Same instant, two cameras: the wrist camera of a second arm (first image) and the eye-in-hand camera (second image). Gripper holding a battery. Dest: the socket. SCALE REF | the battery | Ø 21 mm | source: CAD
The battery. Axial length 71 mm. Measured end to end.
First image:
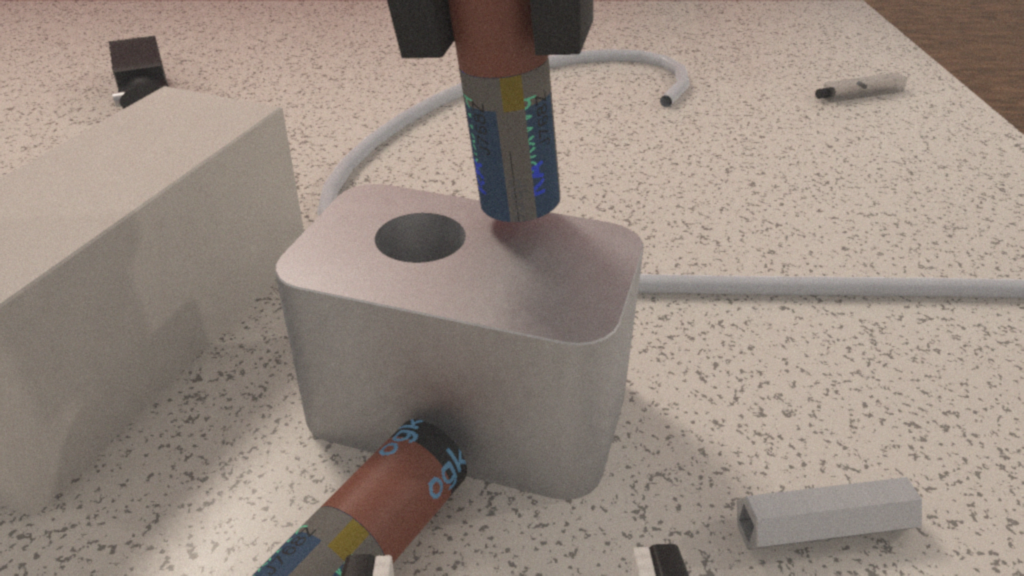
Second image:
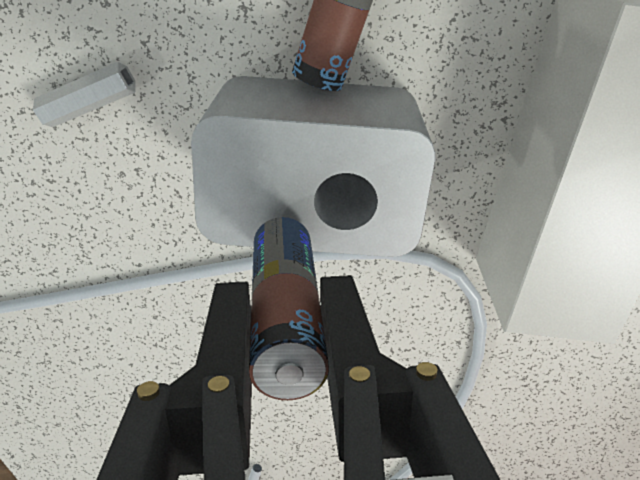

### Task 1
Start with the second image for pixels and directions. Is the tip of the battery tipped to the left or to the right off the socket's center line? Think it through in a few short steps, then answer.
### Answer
Tip at [282, 242]
50 mm back along its center line: [286, 324]
If it were straight, that would be at [266, 329]
The difference has a component of 19.5 px to the right
At about 3.43 px/mm, that's 19.5 / 3.43 = 5.7 mm
Its back end leans asin(5.7 / 50) = 7° that way, so its tip points to the left
Answer: Left
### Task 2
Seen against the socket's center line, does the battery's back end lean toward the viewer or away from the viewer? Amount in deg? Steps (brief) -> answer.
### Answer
If it were straight, the battery would be seen about 31° from end-on
It's seen about 29° from end-on
Its back end leans 31 - 29 = 2° toward the viewer, so its tip points away from the viewer
Answer: 2 degrees toward
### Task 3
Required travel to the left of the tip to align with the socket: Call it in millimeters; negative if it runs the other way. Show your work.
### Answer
Tip at [282, 242], socket at [345, 202]
Gap along the axis ≈ 6.0 mm
Pushed straight in, it lands at [283, 234]
Its miss has a component of 59.1 px to the left
Scale that way ≈ 2.69 px/mm
Offset = 59.1 / 2.69 = 22.0 mm
Answer: -22.0
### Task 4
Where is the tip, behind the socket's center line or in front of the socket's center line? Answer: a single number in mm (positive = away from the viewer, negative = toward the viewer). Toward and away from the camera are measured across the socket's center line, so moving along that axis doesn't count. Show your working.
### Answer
The second image: tip at [282, 242], socket at [345, 202]
The first image: tip at [520, 201], socket at [420, 236]
Let g be the gap along the axis, d the offset away from the second image's camera, and s the offset to the right in the second image
s ≈ -21.9 mm
In the second image it looks 14.2 mm out along the axis: 0.45 g + 0.89 d + 0.11 s = 14.2
In the first image it looks 7.6 mm out along the axis: 0.84 g + 0.49 d + 0.24 s = 7.6
Solving: g = 6.3 mm, d = 15.5 mm
Answer: +15.5
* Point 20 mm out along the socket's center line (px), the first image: [415, 167]
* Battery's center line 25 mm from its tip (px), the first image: [509, 112]
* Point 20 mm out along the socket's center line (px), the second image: [346, 229]
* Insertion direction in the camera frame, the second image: [0.03, -0.51, 0.86]
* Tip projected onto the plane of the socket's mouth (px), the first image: [520, 220]
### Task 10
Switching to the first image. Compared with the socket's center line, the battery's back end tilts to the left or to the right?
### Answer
Left
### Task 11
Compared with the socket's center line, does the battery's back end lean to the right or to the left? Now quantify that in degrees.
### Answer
7 degrees left
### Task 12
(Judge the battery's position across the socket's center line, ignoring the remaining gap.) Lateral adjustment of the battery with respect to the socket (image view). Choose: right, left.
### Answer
Left
